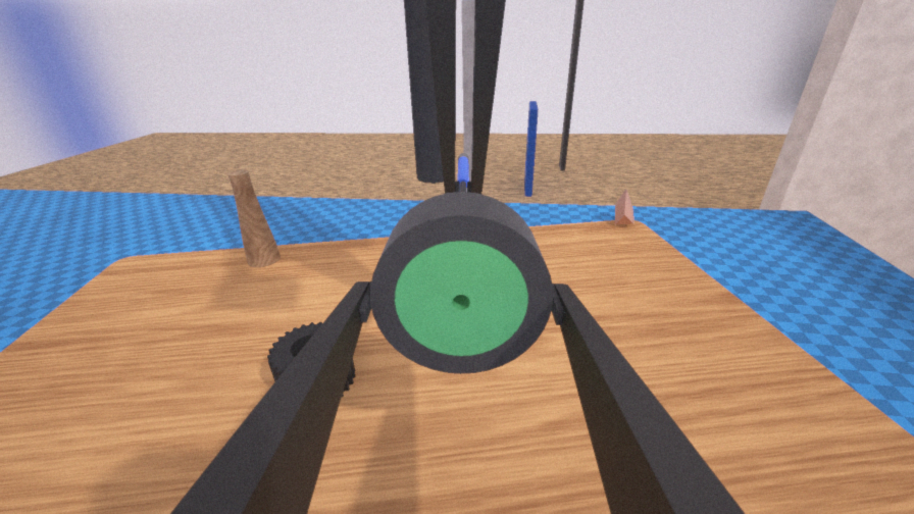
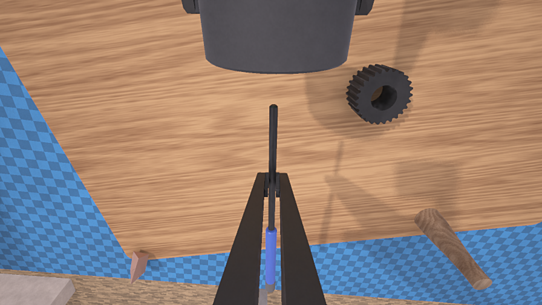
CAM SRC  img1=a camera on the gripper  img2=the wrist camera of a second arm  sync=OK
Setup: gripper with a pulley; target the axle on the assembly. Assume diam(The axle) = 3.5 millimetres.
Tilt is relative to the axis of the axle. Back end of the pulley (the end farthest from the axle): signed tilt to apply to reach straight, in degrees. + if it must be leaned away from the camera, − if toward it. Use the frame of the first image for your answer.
3°
